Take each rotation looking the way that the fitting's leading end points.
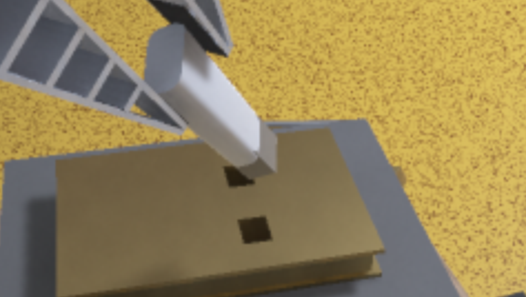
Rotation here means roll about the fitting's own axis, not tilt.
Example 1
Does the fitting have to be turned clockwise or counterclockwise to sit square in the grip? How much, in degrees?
31.9° clockwise

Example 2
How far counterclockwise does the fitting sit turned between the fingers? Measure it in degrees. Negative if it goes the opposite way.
31.9

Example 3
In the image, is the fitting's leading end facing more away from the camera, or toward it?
Away
